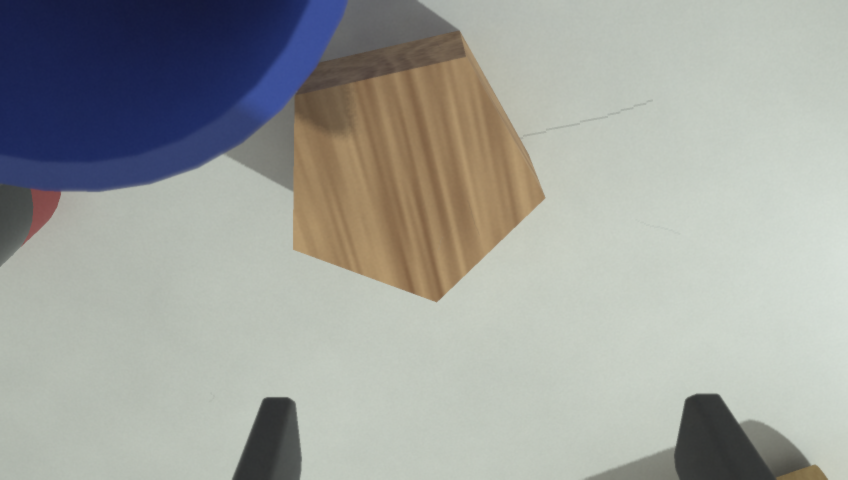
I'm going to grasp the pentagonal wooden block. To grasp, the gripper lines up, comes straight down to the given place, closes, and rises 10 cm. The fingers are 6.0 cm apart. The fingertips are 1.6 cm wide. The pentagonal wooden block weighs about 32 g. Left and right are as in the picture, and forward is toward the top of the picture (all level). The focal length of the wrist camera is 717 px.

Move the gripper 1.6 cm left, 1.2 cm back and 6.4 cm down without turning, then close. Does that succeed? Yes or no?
No

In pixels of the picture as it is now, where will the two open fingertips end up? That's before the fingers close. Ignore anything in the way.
[277, 289] and [522, 287]
